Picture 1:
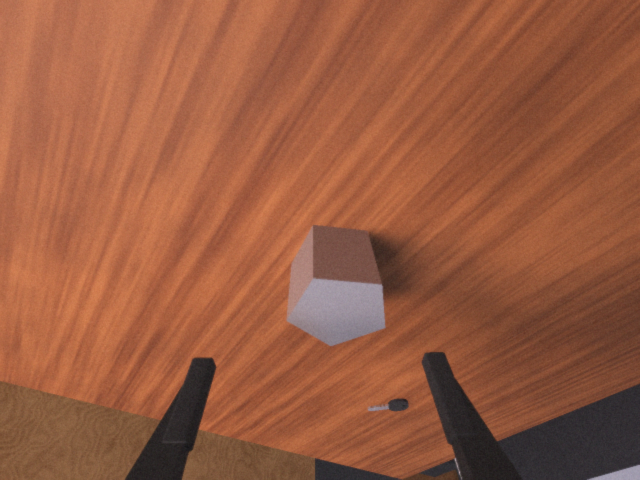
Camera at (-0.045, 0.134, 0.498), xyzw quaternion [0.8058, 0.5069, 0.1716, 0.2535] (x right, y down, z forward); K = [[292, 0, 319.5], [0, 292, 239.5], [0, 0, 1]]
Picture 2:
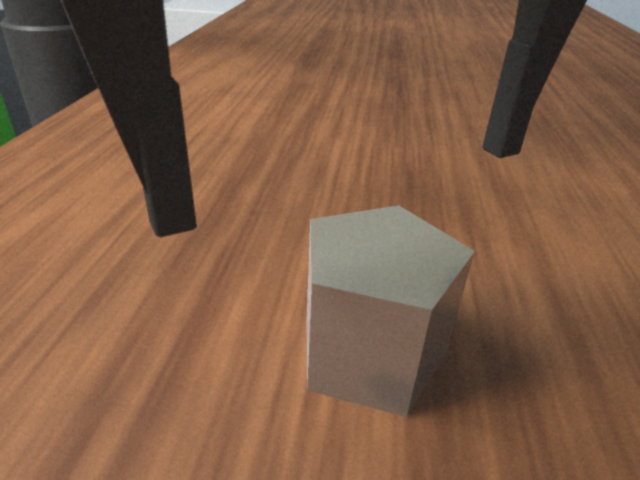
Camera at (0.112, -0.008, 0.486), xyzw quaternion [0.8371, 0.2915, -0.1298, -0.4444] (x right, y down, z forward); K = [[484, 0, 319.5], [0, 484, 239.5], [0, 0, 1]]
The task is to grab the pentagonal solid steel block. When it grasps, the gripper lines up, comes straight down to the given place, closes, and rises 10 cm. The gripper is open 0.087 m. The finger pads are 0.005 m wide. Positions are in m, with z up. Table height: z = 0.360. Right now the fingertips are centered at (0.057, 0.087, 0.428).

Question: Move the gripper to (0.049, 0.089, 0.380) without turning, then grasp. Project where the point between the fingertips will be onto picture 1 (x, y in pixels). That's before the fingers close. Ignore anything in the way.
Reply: (315, 267)

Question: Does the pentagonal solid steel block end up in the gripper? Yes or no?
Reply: Yes

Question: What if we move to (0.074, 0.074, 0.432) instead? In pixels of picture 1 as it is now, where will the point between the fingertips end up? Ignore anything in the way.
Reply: (310, 393)

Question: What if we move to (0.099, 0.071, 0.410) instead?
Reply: (324, 375)

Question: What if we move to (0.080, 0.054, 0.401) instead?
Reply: (282, 351)
